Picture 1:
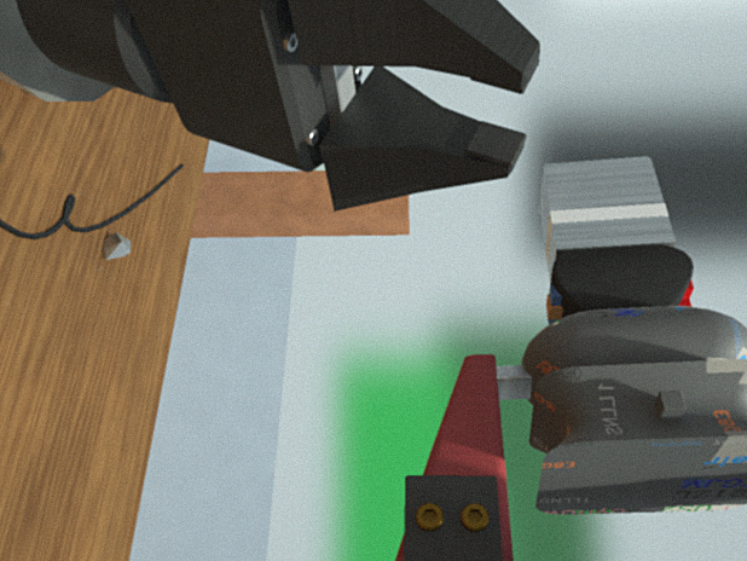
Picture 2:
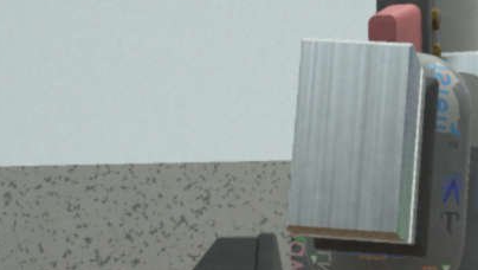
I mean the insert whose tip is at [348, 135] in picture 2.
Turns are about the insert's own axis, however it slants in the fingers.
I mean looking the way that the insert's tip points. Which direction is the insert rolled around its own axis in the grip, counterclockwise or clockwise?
Counterclockwise
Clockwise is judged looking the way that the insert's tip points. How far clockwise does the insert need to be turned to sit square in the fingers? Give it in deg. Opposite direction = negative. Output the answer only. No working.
+5
